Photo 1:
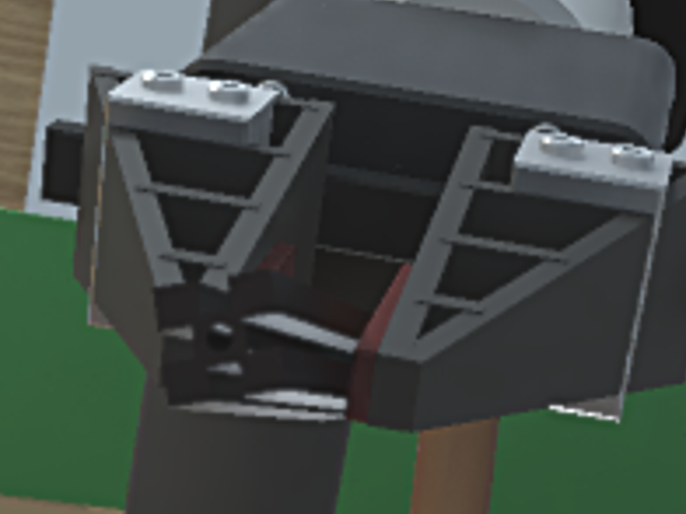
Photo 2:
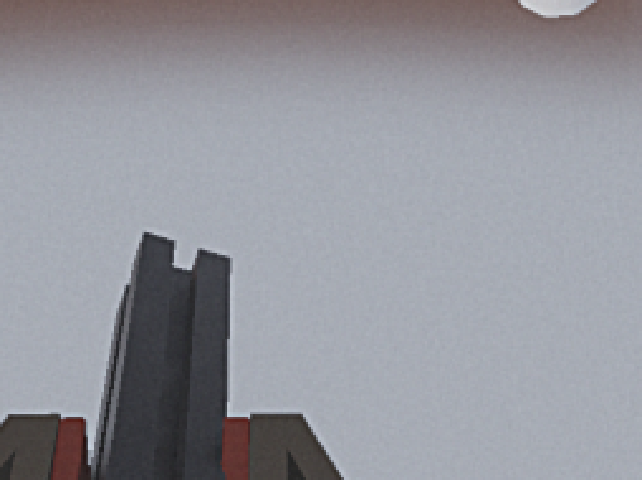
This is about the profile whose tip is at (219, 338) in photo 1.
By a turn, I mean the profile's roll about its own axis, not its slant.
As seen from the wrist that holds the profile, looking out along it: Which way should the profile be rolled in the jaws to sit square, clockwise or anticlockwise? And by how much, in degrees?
Anticlockwise, 18.3°

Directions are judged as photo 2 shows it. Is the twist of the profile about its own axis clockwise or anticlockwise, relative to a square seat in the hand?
Clockwise
